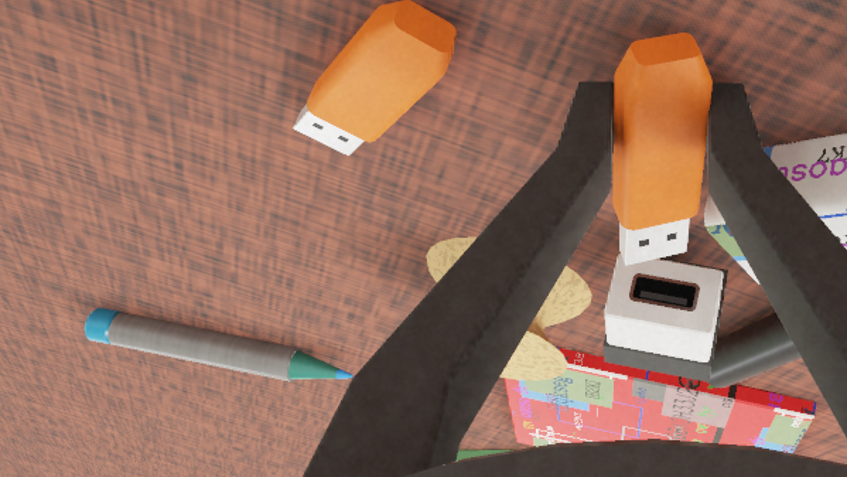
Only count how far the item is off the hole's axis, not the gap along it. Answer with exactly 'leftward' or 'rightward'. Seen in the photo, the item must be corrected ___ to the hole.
rightward
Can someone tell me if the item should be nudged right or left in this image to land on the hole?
It should be nudged right.
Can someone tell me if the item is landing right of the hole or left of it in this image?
It's landing left of it.
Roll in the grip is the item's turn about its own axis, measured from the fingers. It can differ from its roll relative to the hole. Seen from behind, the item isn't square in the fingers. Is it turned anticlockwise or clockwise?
anticlockwise
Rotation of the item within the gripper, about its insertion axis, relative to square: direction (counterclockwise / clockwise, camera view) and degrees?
counterclockwise, 19°
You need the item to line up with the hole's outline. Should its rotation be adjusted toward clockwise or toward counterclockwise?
It should be adjusted toward clockwise.
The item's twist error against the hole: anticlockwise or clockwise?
The twist error is anticlockwise.
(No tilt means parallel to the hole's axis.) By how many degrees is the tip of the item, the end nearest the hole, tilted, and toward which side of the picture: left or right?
2° to the left
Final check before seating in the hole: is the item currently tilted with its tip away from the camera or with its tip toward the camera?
It is tilted with its tip 11° toward the camera.
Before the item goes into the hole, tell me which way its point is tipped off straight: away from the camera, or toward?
Toward
